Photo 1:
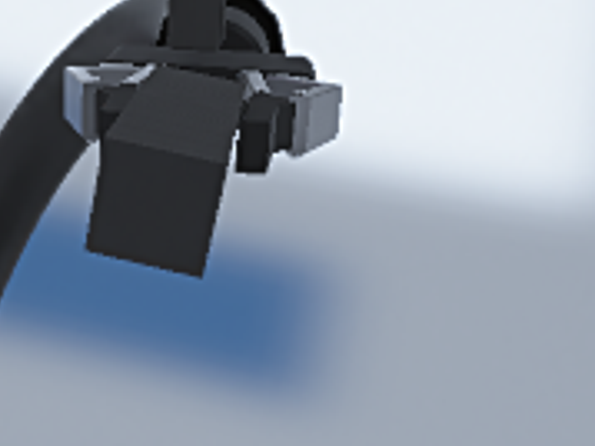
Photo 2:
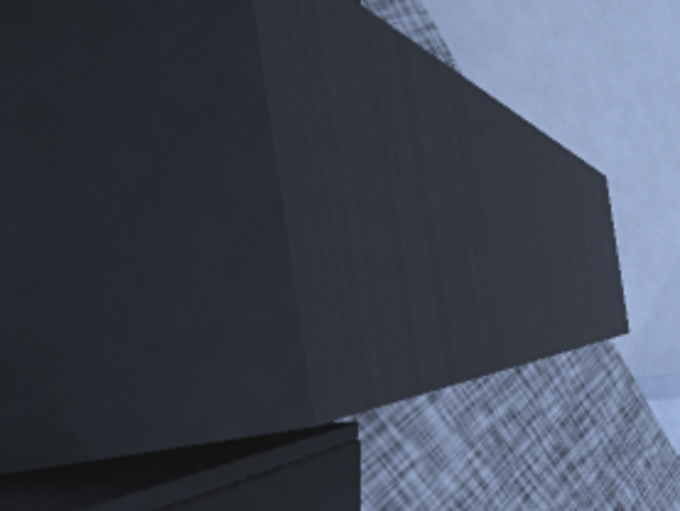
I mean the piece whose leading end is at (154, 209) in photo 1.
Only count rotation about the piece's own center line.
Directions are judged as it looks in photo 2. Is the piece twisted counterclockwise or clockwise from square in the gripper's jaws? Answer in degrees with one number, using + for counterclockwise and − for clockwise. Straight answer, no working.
8.5
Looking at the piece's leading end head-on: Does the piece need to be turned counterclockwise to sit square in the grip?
yes
